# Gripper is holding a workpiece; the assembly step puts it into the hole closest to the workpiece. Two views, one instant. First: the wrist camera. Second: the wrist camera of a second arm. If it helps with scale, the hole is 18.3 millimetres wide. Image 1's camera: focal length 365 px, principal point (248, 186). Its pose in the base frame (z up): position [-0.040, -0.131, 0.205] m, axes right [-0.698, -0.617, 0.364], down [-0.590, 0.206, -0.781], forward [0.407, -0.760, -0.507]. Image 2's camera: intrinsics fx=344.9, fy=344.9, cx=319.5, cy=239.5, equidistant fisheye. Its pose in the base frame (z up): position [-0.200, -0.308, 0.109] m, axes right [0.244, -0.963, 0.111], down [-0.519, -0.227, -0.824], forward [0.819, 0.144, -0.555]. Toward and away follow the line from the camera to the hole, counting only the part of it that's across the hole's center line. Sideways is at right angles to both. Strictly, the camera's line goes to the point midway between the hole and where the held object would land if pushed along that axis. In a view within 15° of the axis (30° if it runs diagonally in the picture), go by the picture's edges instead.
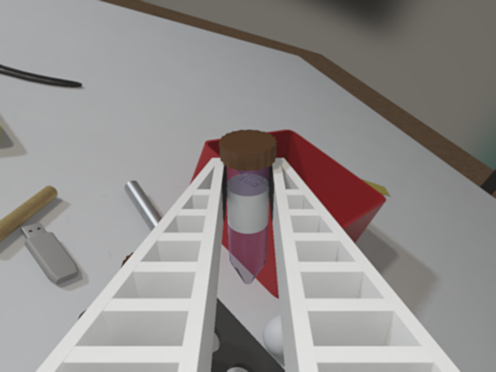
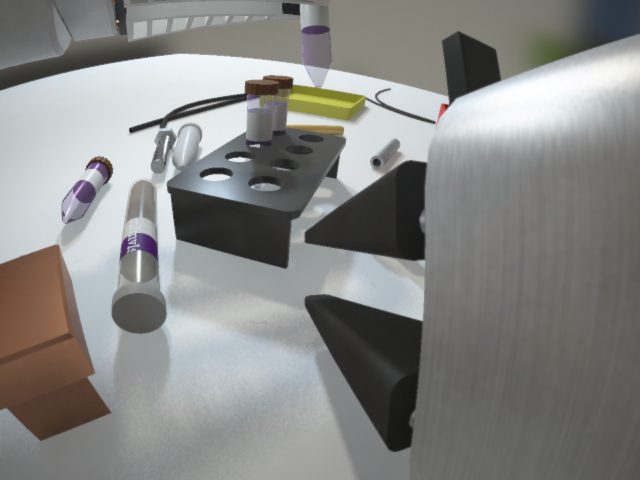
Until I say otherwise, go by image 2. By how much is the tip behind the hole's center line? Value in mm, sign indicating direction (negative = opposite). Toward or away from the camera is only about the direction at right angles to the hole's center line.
-4.4

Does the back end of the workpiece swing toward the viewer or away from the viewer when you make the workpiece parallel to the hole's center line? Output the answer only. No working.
Toward

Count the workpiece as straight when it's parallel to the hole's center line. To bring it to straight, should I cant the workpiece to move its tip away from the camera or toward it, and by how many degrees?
Tip away from the camera, 20°

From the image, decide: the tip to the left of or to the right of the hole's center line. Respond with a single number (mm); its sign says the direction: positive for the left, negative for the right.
-7.7

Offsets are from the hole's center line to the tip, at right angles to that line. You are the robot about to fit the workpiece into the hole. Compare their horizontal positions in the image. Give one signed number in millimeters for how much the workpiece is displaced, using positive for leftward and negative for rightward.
-7.7 mm

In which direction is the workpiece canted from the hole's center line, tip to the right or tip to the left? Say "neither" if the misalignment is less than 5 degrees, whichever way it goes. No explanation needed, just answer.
Right

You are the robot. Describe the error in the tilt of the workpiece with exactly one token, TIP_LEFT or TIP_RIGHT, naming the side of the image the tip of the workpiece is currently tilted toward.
TIP_RIGHT
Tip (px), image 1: (247, 281)
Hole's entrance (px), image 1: (205, 337)
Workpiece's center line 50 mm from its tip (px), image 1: (247, 196)
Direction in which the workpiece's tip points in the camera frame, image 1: [0.00, 0.85, 0.53]
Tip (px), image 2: (318, 86)
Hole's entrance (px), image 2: (299, 149)
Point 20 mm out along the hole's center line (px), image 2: (302, 120)
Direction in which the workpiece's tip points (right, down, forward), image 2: [0.05, 0.97, 0.25]
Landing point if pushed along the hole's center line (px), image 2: (311, 153)
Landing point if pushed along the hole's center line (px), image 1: (219, 332)

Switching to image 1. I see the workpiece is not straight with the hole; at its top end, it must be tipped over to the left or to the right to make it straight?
It must be tipped to the right.
